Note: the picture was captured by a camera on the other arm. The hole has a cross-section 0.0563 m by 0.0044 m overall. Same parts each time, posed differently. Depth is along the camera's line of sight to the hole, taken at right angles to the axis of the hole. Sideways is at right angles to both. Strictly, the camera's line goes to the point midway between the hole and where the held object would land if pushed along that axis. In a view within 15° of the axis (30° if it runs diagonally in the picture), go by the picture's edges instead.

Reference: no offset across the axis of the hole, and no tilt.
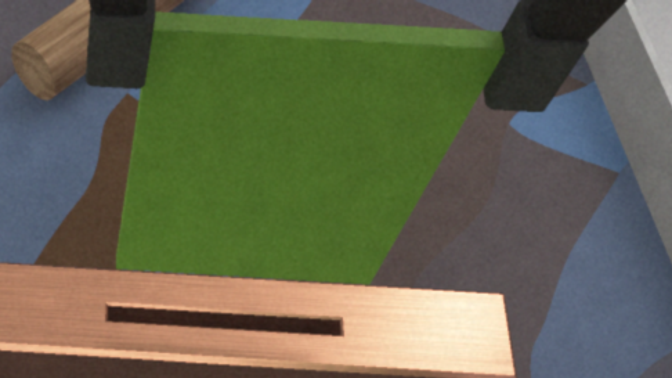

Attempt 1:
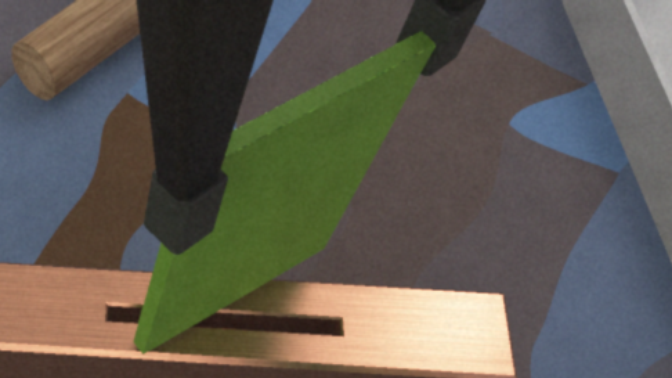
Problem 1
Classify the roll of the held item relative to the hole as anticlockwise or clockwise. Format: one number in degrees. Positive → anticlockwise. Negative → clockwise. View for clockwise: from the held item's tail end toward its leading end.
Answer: 37
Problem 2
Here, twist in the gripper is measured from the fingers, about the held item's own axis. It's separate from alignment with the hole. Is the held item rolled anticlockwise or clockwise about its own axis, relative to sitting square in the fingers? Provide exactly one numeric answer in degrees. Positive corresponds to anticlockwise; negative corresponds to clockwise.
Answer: -6
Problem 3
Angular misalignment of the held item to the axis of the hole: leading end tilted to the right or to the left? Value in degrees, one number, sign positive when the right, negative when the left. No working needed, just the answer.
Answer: -2
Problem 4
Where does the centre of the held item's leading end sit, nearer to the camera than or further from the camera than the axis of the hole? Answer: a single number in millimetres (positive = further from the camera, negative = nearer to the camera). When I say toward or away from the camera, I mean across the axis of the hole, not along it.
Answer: 6.8
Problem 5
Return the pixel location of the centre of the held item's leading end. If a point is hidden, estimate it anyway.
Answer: (230,294)
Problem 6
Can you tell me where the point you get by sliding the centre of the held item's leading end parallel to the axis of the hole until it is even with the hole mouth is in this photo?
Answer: (230,296)

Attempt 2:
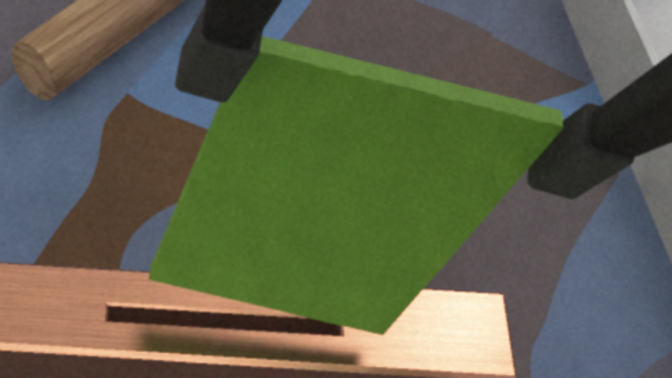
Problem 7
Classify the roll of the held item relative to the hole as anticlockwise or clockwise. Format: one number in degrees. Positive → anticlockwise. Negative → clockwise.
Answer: -7
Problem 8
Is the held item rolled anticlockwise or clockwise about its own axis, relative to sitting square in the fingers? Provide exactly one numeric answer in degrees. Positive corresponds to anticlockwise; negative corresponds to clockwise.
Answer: -1
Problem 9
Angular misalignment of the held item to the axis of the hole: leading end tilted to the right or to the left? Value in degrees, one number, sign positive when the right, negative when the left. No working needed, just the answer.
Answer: -6
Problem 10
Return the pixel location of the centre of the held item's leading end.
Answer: (266,301)
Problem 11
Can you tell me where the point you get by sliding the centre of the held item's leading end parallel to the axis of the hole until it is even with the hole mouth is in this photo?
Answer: (256,324)

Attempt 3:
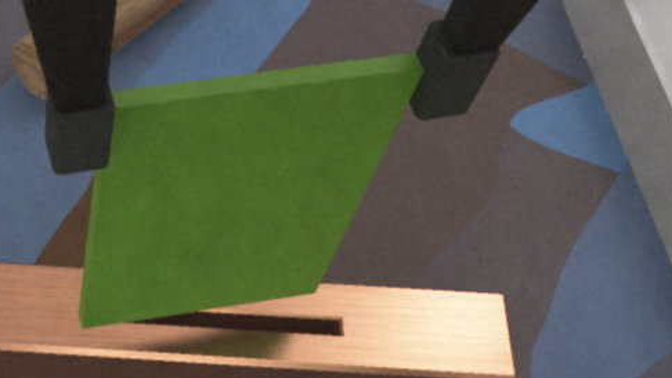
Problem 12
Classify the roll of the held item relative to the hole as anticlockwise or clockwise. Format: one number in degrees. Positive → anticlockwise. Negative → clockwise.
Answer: 15
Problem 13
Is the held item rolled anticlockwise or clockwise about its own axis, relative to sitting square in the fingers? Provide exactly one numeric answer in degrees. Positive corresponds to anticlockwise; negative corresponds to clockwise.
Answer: 0
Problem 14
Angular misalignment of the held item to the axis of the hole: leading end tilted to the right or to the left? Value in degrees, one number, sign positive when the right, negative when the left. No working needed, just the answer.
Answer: 0
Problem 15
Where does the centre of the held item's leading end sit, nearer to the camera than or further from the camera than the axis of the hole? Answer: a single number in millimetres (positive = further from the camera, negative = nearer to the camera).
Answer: -4.3
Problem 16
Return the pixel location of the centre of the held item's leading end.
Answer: (197,304)
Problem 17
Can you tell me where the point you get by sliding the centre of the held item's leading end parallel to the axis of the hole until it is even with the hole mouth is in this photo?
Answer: (191,325)

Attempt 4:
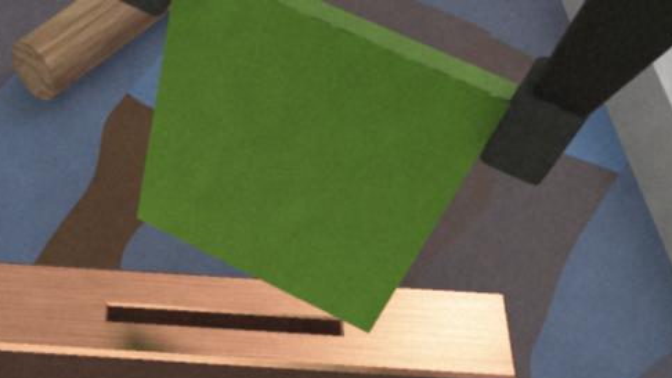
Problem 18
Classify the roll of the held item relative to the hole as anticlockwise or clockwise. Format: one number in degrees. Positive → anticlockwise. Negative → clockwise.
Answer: -28
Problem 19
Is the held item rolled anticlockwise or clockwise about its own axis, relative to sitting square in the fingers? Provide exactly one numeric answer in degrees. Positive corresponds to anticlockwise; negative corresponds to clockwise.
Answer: 0
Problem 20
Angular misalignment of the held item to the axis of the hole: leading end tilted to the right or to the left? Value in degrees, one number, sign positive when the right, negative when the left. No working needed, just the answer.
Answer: 0
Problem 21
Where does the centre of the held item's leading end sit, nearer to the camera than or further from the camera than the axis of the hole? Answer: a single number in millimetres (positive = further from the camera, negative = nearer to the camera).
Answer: -1.4
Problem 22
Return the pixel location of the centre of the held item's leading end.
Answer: (253,268)
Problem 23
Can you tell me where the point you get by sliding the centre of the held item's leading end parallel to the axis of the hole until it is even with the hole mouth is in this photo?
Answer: (231,327)

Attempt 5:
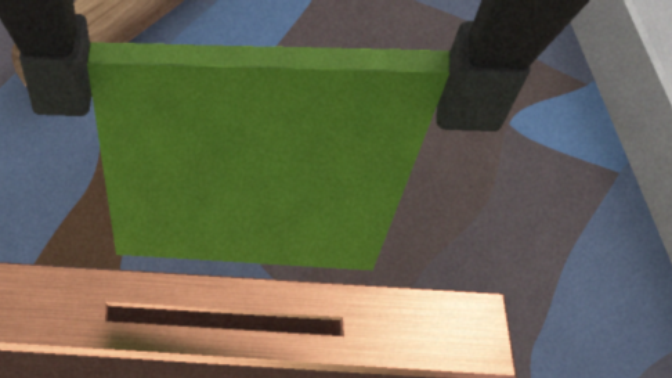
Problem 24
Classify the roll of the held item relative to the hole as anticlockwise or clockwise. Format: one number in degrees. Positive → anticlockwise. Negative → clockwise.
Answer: -5
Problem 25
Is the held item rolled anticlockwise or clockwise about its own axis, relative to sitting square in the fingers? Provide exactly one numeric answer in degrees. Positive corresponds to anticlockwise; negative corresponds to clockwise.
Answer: 0
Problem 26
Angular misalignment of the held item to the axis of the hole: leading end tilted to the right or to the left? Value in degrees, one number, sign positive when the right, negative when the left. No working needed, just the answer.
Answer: 6
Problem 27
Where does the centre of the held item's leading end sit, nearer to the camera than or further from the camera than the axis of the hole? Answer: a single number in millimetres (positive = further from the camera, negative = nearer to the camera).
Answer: 3.4
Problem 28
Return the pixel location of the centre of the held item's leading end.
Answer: (242,254)
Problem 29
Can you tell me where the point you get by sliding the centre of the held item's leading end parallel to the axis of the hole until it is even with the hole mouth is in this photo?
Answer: (224,306)

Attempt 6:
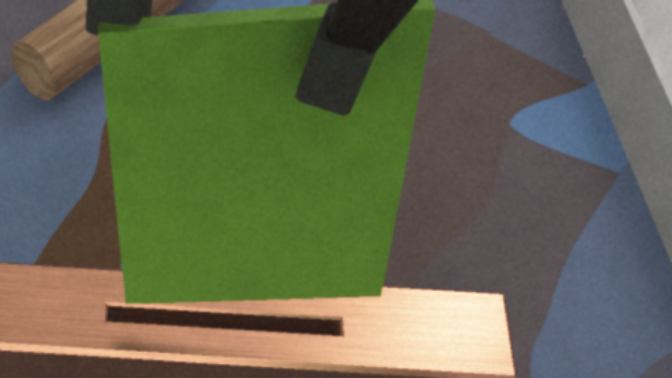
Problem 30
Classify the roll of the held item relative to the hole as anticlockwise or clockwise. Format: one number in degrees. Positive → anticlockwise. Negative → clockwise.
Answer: 0
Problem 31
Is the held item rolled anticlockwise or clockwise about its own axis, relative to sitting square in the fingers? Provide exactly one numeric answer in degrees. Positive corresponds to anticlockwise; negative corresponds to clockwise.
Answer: 18
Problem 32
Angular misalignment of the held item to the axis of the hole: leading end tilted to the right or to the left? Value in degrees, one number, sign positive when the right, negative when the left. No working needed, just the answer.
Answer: 12
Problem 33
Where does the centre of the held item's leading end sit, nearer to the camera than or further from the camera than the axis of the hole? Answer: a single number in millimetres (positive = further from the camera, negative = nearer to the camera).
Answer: -1.9
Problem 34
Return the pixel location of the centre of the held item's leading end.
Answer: (250,294)
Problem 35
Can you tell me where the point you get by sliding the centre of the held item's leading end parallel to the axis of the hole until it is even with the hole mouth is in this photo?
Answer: (236,330)

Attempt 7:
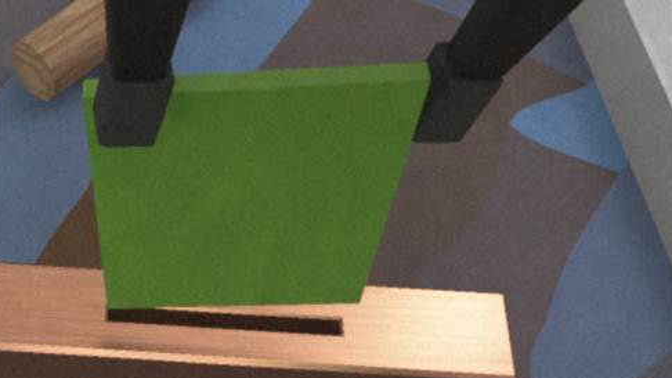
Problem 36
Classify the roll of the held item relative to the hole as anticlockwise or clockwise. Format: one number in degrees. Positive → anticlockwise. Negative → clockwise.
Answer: 1
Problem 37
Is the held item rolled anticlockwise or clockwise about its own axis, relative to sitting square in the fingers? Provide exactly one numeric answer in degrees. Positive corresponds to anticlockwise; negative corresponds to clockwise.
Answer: -9
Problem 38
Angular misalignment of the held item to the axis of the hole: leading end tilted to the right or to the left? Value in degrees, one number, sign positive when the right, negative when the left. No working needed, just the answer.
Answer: 7
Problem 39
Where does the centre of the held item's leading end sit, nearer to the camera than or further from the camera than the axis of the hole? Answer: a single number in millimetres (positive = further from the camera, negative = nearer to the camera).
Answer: -3.7
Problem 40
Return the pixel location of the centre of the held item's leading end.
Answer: (231,299)
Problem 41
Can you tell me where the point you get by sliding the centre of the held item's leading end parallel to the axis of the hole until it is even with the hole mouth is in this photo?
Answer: (219,331)
